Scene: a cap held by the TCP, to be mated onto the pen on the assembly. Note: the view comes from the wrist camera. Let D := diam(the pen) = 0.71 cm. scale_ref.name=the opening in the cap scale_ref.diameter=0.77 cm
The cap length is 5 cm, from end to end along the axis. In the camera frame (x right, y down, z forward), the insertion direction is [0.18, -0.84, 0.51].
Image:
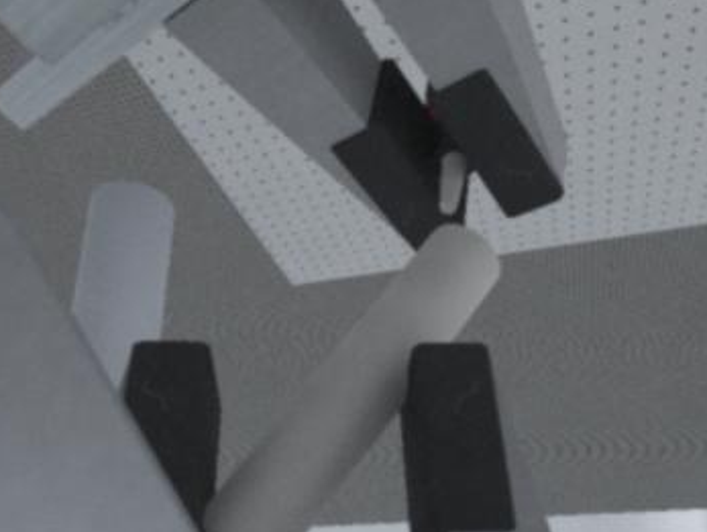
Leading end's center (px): [465, 255]
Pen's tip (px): [448, 207]
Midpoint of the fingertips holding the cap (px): [311, 378]
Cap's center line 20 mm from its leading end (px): [384, 358]
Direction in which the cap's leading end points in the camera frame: [0.57, -0.72, 0.39]
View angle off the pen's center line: 42 deg
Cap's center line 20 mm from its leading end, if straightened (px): [451, 376]
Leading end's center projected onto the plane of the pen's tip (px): [468, 229]
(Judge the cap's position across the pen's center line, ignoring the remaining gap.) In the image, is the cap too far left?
No
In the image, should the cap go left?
Yes
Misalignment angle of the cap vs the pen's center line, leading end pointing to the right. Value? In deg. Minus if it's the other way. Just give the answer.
25
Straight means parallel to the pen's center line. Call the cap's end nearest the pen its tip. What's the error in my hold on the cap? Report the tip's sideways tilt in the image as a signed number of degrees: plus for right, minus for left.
25°
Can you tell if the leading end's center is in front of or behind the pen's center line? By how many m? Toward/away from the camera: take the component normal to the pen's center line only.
Behind, 0.0035 m
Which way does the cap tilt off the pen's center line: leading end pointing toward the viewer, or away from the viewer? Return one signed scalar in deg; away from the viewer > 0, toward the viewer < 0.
-2
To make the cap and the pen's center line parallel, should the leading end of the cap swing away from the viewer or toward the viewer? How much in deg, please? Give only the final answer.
Away, 2 deg
